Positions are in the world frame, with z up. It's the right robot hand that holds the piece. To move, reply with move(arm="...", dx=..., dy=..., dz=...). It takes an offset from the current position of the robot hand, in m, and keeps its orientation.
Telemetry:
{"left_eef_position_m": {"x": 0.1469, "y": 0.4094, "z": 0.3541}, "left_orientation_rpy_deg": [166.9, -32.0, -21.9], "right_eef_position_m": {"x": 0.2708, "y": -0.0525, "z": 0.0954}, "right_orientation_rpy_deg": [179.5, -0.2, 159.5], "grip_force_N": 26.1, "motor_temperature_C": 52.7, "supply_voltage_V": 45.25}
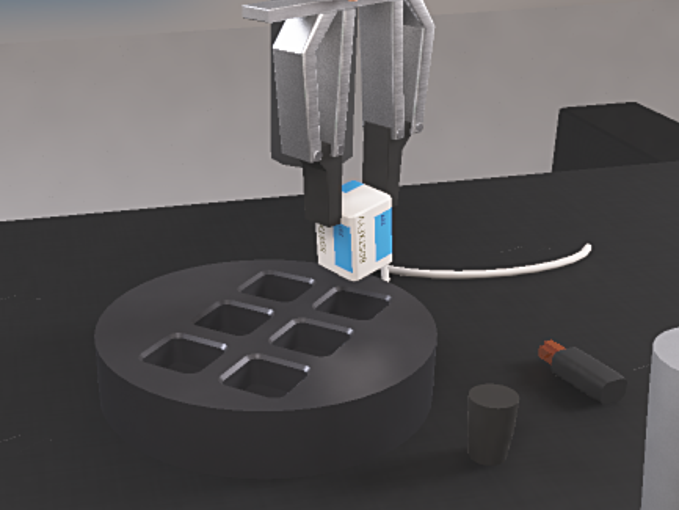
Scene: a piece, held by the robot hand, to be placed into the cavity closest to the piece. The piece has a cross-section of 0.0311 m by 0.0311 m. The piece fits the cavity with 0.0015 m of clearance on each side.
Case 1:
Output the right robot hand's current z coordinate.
0.0954
